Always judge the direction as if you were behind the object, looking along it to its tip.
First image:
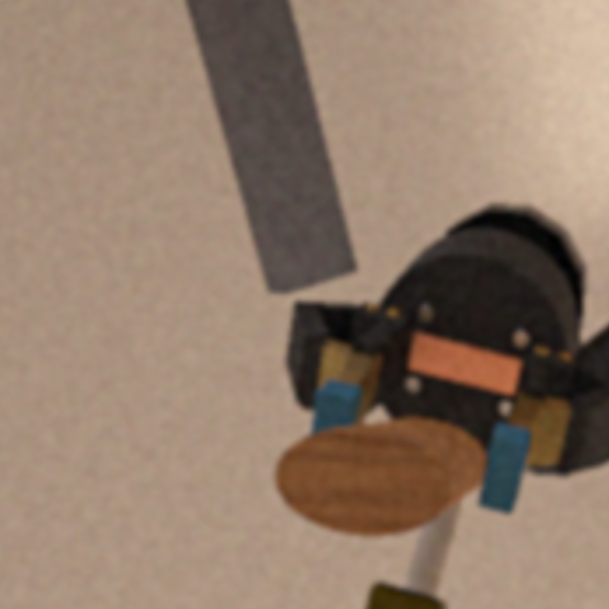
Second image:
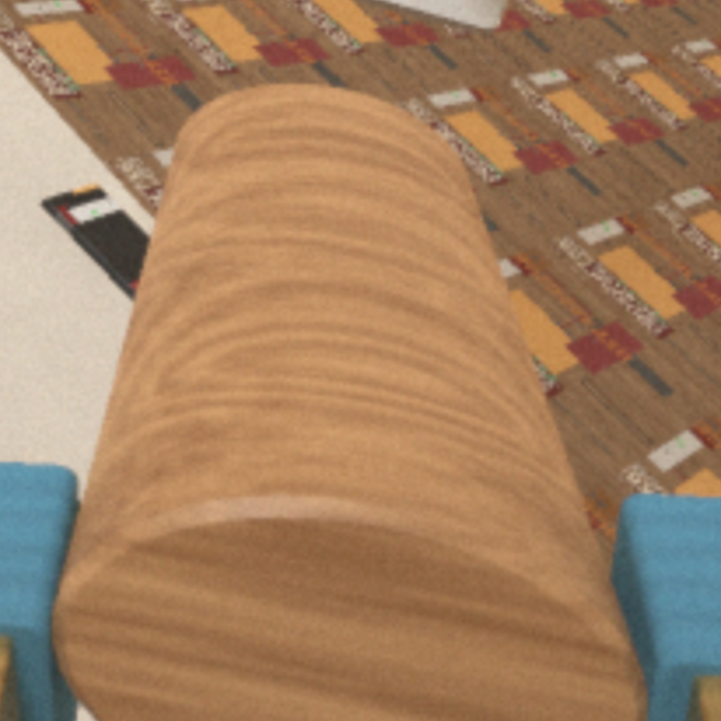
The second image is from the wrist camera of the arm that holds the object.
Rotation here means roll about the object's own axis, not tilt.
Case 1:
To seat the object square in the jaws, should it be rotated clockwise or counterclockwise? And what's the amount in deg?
9° counterclockwise

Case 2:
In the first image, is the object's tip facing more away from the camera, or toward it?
toward
